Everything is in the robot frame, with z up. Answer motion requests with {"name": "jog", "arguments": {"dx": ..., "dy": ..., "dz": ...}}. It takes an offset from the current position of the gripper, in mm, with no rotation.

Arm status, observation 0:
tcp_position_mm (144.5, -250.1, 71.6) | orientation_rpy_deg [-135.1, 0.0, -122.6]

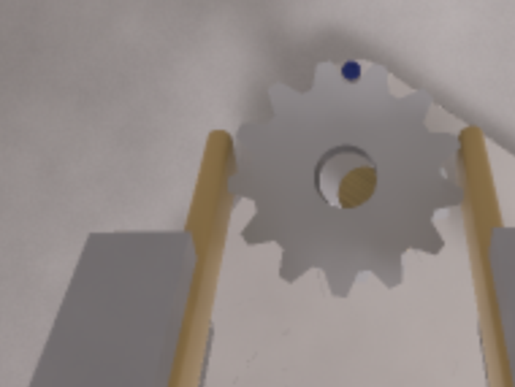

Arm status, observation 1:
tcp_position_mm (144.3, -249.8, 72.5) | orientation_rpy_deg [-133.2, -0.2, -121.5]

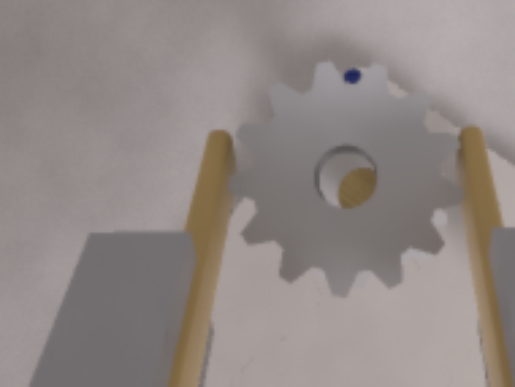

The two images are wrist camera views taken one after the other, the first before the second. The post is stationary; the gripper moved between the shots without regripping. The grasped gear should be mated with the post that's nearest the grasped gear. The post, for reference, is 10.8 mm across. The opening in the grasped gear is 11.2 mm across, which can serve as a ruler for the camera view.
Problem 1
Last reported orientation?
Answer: [-133.2, -0.2, -121.5]

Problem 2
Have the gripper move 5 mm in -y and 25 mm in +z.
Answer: {"name": "jog", "arguments": {"dx": 0.0, "dy": -5.0, "dz": 25.0}}
